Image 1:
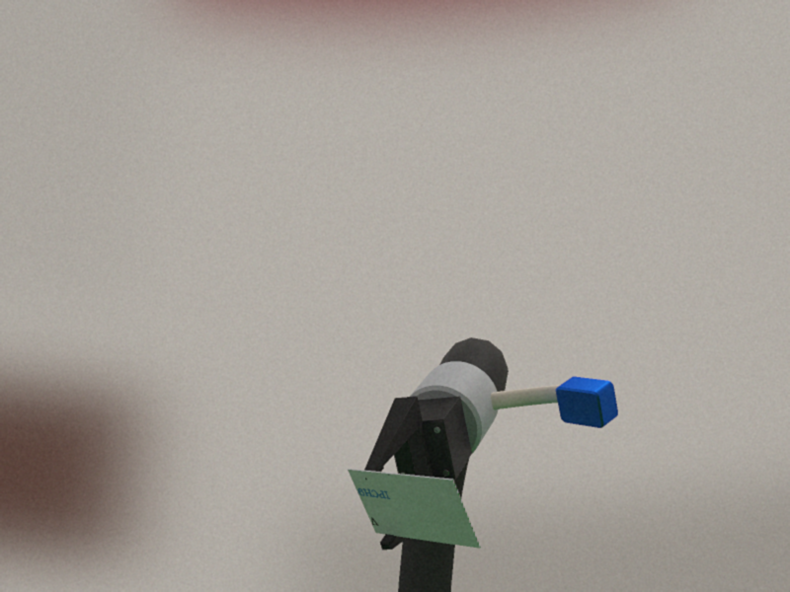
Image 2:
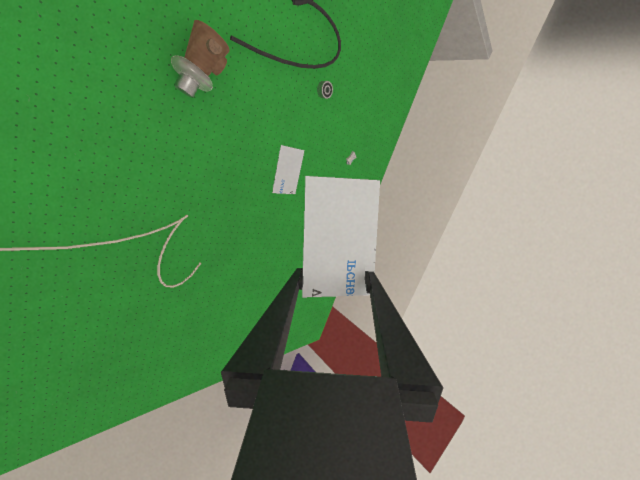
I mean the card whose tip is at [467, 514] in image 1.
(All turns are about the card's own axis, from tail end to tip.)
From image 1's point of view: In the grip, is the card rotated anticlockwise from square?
Yes

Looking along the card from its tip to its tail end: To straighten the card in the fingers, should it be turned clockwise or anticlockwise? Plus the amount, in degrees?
14° clockwise

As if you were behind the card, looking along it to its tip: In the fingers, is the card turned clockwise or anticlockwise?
Clockwise
